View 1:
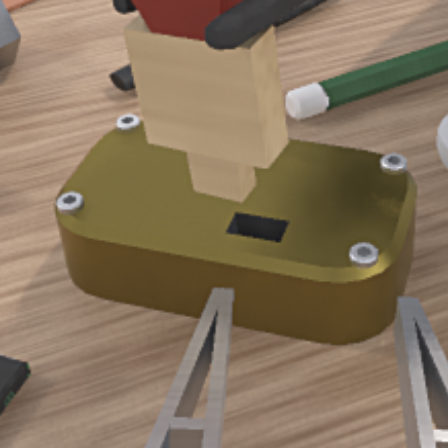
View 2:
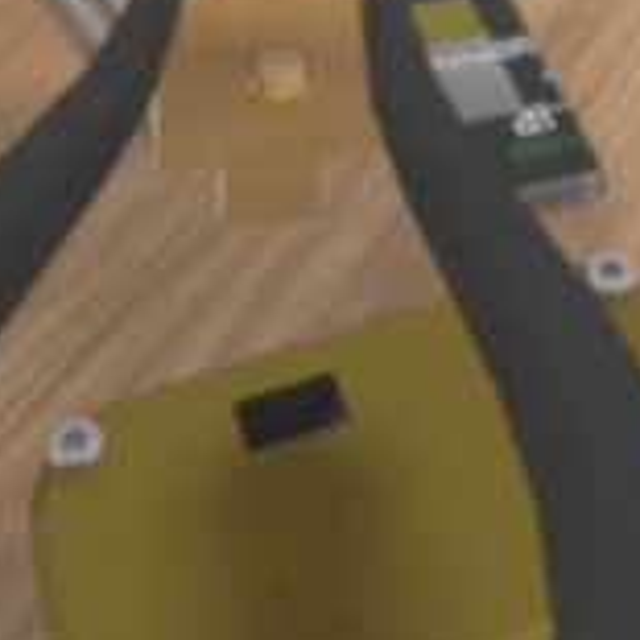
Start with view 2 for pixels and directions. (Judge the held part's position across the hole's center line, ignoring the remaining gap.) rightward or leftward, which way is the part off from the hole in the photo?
leftward
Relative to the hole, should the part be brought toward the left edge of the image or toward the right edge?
It should be brought toward the right edge.
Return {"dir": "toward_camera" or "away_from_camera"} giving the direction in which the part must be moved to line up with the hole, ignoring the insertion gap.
{"dir": "toward_camera"}
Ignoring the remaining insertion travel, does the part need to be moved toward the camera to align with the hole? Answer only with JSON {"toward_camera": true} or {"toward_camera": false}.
{"toward_camera": true}
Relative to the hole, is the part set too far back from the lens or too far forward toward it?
Too far back from the lens, 10 mm.
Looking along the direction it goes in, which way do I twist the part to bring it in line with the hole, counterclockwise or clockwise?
Twist it 10° counterclockwise.
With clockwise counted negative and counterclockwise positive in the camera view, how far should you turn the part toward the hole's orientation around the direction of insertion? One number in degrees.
+10°
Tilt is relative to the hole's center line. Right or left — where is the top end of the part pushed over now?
It is pushed over to the right.
